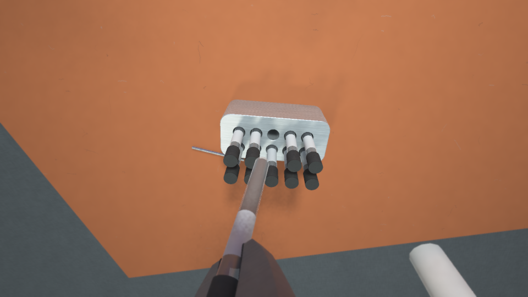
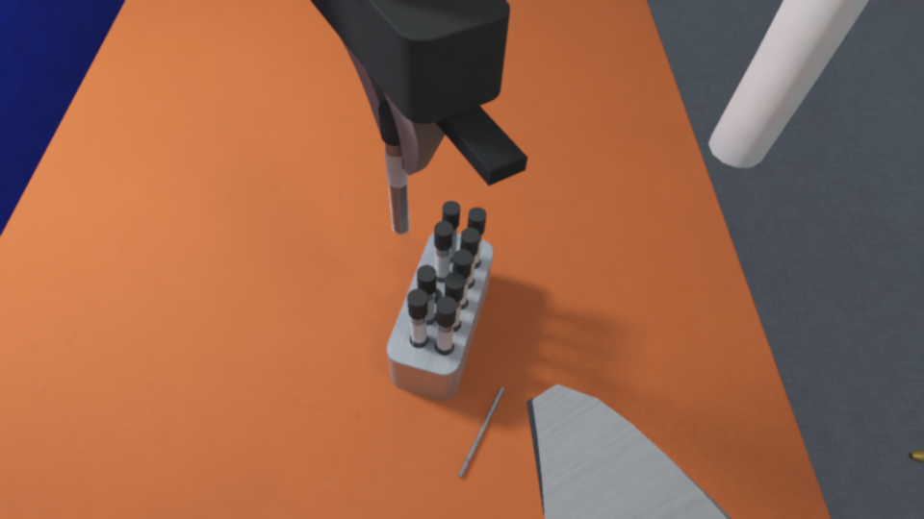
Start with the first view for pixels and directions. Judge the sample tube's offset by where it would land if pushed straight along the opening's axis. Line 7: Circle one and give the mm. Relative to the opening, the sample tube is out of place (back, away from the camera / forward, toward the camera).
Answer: Forward, toward the camera, 15.7 mm
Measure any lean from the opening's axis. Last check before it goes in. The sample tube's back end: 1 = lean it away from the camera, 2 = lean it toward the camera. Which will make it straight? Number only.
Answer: 2
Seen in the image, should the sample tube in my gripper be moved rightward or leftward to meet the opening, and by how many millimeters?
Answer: Rightward, 7.1 mm
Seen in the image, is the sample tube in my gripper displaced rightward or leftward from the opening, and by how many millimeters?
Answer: Leftward, 7.1 mm
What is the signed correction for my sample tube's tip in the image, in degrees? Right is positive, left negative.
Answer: -7°
